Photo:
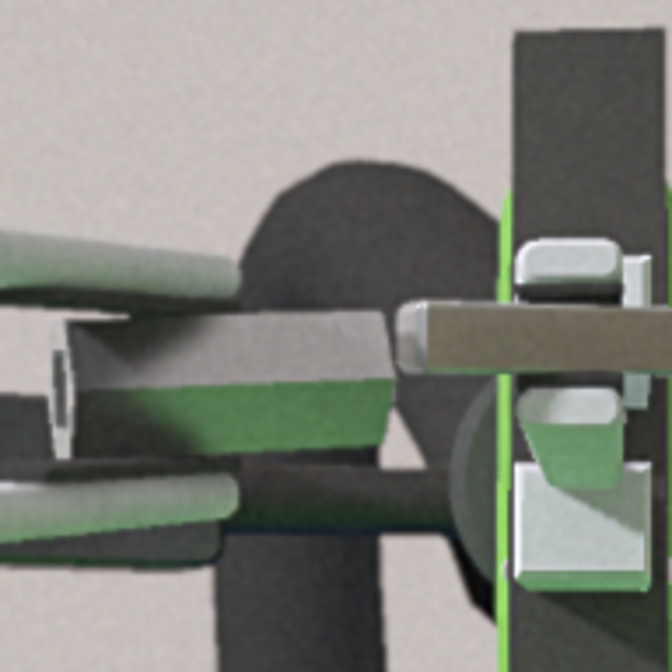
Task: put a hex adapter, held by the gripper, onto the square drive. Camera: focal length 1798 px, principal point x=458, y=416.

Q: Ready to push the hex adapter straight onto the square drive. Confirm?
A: Not yet. Swing the hex adapter's back end 2.5 deg toward the top of the picture, pivoting on its leading end. Shift the hex adapter 0.37 cm toward the top of the picture and 0.14 cm nearer to the camera. Then slide it straight on.
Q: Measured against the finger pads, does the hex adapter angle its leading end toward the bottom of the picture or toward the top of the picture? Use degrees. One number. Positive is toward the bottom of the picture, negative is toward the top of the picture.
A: -2.5
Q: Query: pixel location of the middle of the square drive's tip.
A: x=405, y=337
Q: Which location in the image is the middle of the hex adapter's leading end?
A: x=372, y=377
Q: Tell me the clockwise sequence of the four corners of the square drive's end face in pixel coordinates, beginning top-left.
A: x=395, y=310, x=415, y=306, x=415, y=365, x=395, y=367
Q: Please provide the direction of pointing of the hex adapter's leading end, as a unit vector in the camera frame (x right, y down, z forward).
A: [0.93, -0.04, 0.37]
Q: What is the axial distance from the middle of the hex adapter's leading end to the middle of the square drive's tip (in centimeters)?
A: 0.26 cm
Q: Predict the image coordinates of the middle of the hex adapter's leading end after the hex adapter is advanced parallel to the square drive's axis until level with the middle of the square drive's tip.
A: x=399, y=378
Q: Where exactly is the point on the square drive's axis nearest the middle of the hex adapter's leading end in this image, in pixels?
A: x=378, y=336
